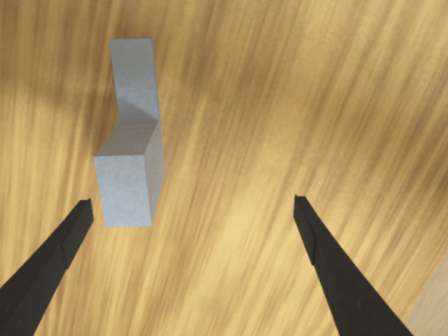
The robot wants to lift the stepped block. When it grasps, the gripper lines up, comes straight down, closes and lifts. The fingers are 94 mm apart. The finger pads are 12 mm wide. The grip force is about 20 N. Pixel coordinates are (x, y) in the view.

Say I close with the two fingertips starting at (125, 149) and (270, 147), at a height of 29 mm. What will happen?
A finger hits the stepped block on the way in.
